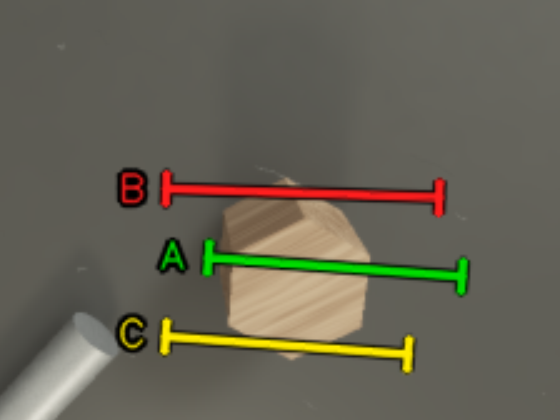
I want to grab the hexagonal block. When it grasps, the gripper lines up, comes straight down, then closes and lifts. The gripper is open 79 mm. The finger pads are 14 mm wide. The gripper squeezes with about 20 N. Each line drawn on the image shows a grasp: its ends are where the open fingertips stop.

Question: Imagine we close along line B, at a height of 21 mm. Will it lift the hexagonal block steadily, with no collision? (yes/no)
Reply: no
